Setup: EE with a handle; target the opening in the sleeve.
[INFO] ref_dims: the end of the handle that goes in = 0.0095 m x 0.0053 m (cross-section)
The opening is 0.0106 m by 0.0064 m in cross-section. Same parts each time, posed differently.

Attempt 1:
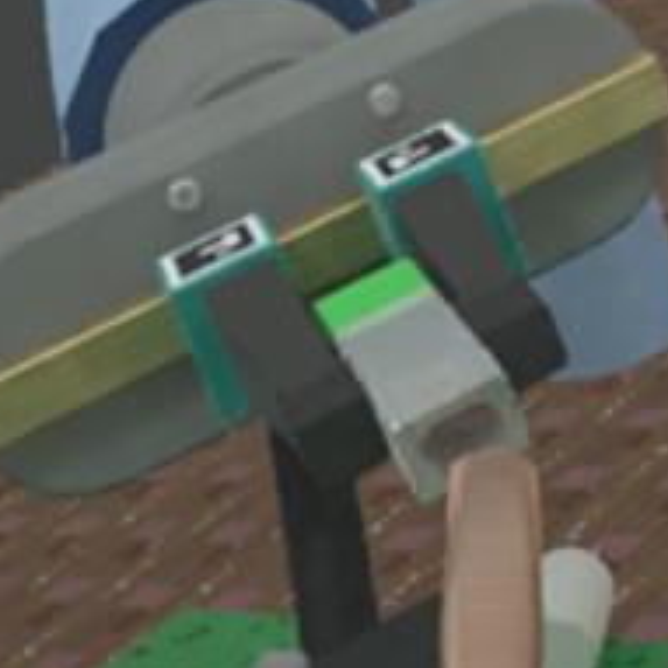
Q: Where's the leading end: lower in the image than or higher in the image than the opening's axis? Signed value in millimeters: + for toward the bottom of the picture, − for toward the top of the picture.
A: -3.9
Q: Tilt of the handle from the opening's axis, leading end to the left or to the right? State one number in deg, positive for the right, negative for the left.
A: 16
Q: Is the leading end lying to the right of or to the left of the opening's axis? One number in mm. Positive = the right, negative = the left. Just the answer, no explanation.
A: -1.5
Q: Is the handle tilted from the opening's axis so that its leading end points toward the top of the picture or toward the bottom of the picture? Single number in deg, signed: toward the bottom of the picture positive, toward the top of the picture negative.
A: -1
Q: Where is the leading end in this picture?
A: [494, 464]
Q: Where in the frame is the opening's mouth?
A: [463, 437]
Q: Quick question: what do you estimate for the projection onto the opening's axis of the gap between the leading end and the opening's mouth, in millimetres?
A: 19.1 mm

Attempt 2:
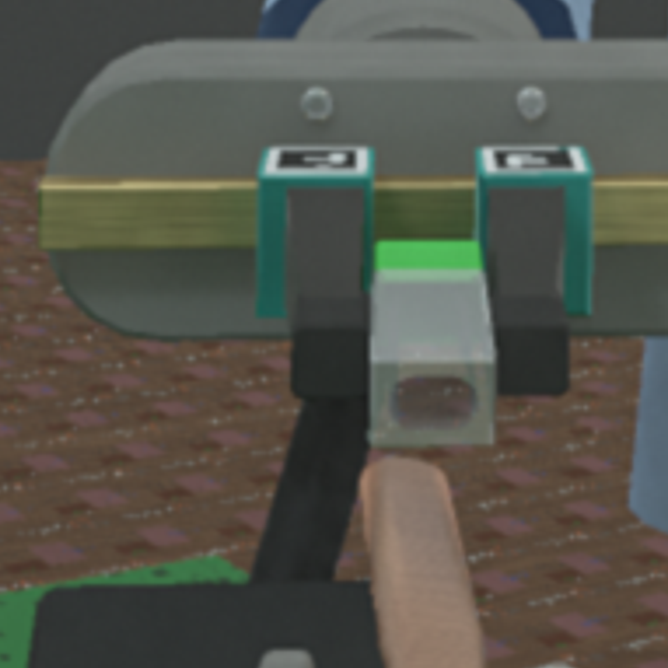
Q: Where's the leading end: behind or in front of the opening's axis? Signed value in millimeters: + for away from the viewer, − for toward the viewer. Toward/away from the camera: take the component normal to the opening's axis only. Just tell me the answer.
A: 0.4
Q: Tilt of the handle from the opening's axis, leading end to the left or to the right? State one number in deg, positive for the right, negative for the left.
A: -4
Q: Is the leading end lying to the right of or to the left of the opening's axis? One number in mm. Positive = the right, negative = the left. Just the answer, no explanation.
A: -3.9
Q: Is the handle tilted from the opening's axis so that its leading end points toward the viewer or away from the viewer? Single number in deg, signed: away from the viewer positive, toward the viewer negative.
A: 0
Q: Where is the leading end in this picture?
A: [401, 472]
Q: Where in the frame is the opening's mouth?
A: [433, 403]
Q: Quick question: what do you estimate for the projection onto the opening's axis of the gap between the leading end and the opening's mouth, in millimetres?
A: 19.7 mm

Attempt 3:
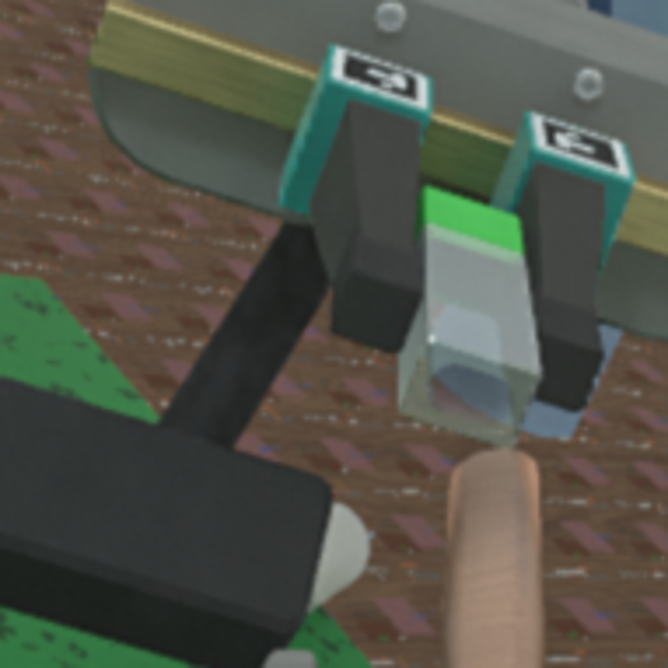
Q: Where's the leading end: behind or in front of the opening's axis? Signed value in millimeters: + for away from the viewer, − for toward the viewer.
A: -3.9
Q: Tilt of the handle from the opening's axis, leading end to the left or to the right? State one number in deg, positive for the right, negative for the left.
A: 2
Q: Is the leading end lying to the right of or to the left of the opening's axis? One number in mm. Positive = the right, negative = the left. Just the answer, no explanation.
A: 2.2
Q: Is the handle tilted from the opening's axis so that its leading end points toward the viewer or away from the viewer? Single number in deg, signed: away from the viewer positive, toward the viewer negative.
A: 6
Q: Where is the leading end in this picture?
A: [494, 464]
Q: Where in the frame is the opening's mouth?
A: [470, 394]
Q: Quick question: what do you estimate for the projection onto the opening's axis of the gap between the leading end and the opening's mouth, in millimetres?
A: 24.9 mm

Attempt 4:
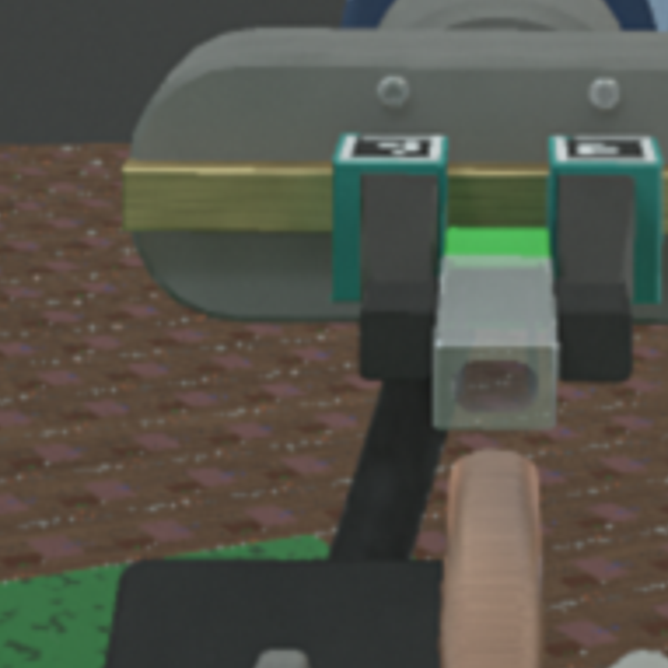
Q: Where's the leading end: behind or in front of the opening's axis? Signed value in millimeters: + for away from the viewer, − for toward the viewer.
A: 0.0
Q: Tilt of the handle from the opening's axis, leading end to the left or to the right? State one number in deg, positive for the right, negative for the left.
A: 0
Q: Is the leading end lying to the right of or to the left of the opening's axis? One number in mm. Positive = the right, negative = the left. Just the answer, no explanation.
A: 0.0
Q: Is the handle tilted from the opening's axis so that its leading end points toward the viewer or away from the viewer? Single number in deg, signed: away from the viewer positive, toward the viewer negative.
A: 0
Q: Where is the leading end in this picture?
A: [494, 464]
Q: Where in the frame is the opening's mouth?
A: [495, 386]
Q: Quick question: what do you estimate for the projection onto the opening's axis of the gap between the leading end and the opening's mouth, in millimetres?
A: 24.2 mm

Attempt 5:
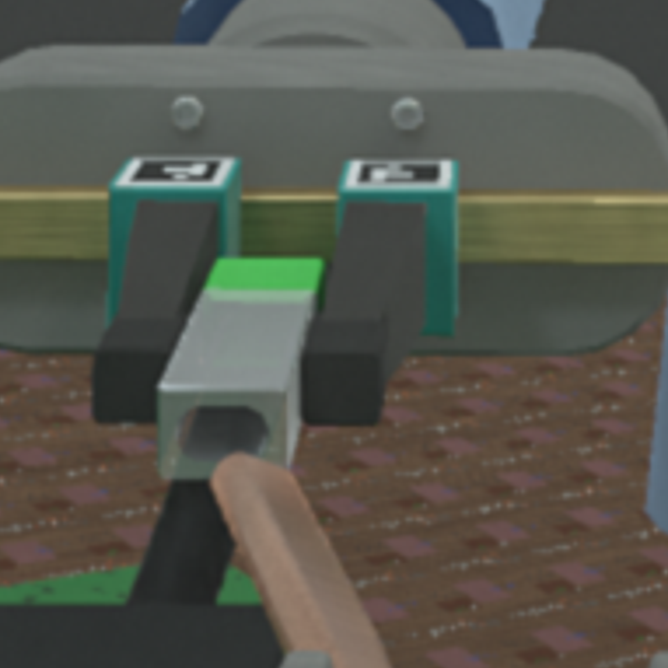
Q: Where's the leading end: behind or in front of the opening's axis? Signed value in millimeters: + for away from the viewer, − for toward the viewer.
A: -1.8
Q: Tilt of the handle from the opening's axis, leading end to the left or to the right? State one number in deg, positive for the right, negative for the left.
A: -17
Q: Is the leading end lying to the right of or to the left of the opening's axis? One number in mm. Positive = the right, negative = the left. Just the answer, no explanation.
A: 4.0
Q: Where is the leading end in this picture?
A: [247, 471]
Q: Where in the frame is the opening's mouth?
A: [222, 433]
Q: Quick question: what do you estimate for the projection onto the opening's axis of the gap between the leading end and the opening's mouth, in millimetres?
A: 12.1 mm

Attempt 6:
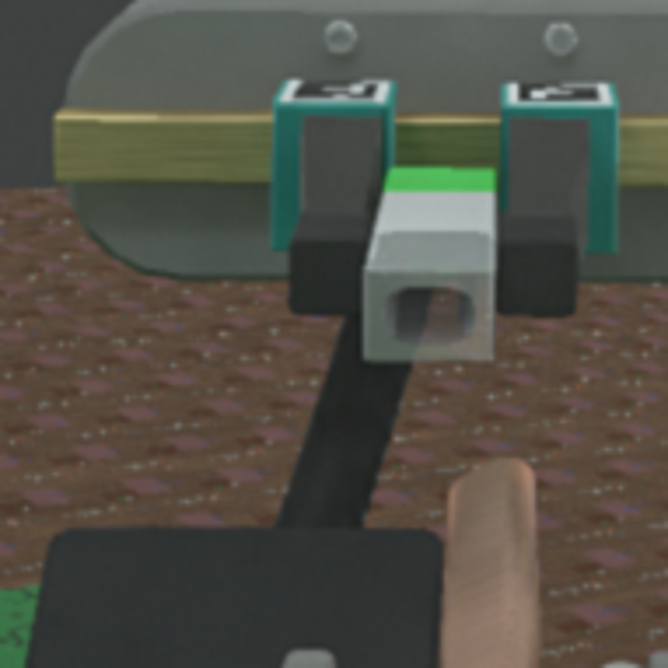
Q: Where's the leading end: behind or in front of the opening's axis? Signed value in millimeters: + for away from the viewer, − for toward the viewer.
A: 14.5
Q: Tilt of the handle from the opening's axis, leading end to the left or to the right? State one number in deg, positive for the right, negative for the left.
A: 0
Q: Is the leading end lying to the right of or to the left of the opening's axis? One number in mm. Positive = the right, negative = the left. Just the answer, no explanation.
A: 8.2
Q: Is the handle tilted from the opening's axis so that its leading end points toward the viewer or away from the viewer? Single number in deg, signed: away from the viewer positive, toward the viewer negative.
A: 0
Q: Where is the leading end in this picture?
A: [492, 476]
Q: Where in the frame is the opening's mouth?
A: [429, 315]
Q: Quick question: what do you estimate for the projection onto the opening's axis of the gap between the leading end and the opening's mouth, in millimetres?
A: 9.1 mm

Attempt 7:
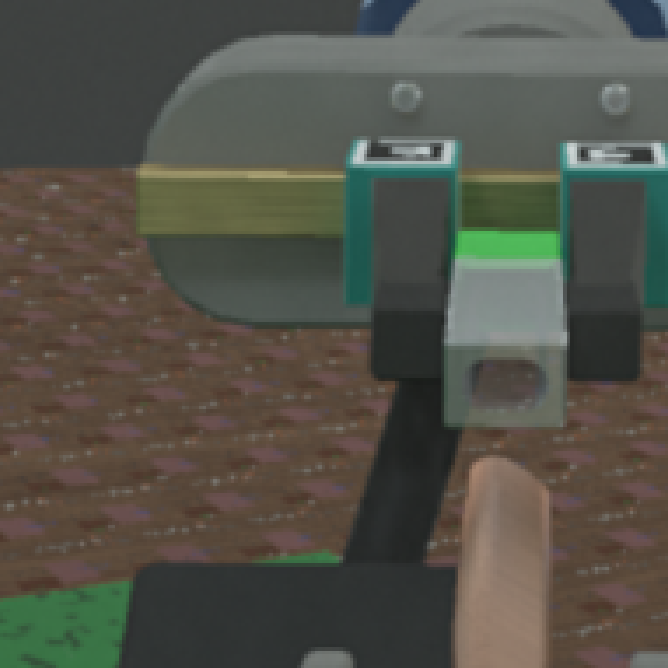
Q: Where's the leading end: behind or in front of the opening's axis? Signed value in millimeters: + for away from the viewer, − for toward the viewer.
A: 1.3
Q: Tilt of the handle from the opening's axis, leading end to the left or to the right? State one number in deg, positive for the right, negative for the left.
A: 1
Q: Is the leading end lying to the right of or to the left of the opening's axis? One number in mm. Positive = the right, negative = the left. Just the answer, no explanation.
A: 0.7
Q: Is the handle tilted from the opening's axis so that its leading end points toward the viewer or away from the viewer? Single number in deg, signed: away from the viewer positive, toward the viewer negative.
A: 1
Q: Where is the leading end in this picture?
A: [509, 477]
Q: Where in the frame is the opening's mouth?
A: [504, 385]
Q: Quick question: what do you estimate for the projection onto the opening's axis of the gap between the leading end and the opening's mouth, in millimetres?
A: 25.9 mm

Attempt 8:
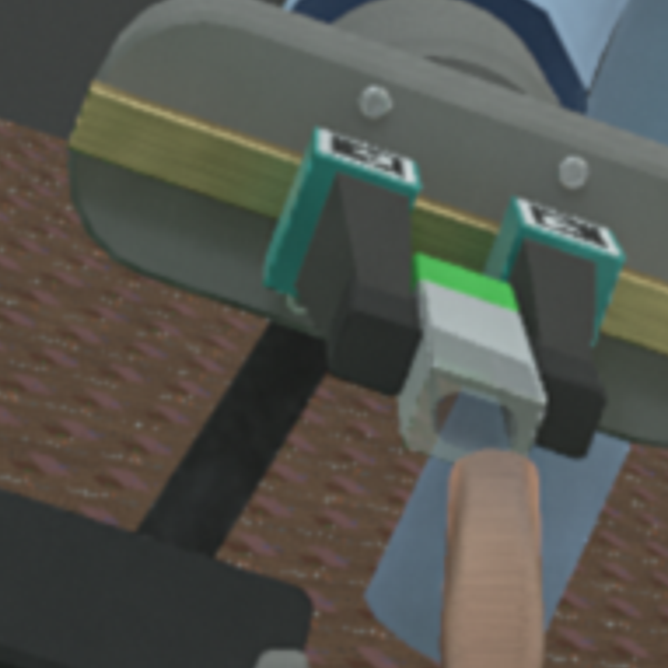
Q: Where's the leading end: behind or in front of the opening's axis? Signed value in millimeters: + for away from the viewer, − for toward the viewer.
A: -2.4
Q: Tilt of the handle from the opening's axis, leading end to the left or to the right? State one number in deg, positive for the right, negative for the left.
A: 5
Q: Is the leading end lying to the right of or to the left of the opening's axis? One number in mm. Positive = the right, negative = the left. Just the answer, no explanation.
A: 1.2
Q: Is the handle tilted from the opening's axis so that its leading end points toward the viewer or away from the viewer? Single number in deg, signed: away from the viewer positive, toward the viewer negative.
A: 0
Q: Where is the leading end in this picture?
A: [494, 464]
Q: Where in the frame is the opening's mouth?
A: [474, 424]
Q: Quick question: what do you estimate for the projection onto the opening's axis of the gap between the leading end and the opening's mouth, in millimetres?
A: 20.4 mm
